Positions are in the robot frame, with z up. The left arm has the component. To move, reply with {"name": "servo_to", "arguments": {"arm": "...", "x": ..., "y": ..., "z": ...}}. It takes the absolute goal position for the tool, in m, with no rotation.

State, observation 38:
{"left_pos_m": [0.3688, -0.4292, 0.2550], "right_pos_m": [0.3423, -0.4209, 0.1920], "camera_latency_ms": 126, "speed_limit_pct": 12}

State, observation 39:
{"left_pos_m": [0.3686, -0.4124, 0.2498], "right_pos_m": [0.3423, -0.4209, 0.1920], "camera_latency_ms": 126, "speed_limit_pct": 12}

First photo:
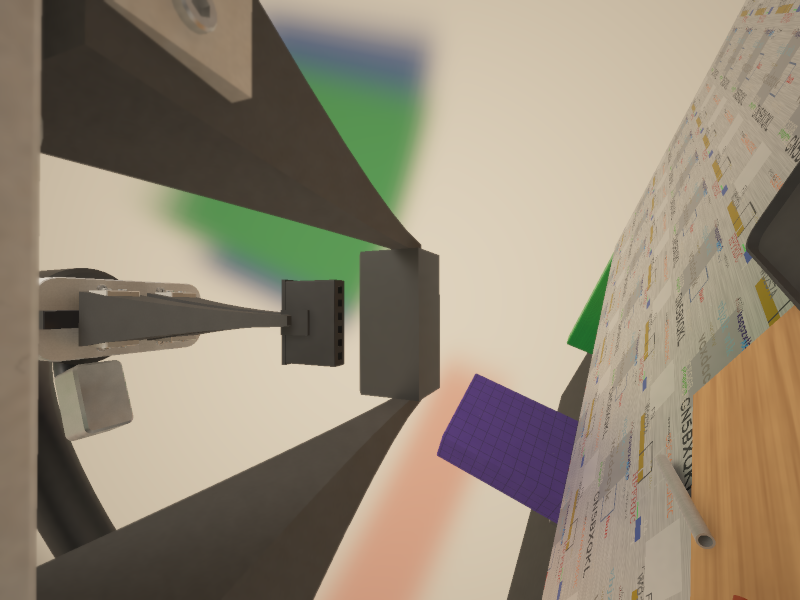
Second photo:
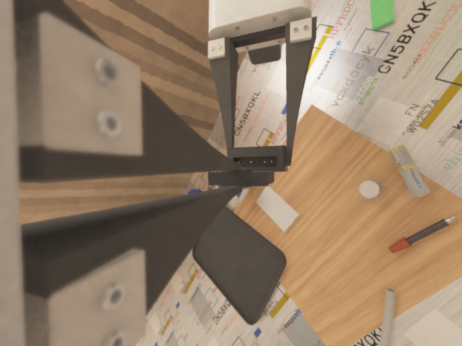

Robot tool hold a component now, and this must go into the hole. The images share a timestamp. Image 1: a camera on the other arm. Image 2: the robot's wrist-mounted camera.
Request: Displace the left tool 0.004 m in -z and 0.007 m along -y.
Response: {"name": "servo_to", "arguments": {"arm": "left", "x": 0.3686, "y": -0.4194, "z": 0.2458}}
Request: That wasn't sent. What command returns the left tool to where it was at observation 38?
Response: {"name": "servo_to", "arguments": {"arm": "left", "x": 0.3688, "y": -0.4292, "z": 0.2550}}
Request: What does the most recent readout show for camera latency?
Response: 126 ms
